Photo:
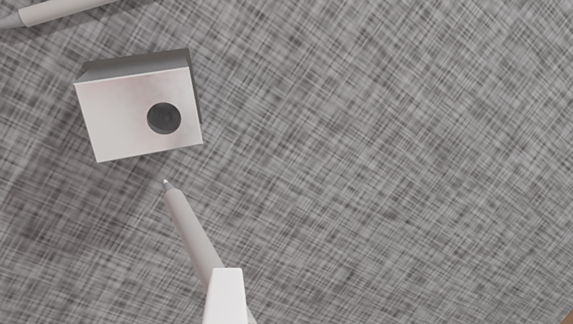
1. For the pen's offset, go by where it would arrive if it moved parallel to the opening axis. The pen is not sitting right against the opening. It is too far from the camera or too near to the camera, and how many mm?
Too far from the camera, by 31.5 mm.
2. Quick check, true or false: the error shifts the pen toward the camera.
False
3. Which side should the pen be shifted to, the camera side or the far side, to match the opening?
The camera side, 31.5 mm.
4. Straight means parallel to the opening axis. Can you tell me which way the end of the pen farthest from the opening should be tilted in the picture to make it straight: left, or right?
Left
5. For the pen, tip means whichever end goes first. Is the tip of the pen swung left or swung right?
It's swung left.
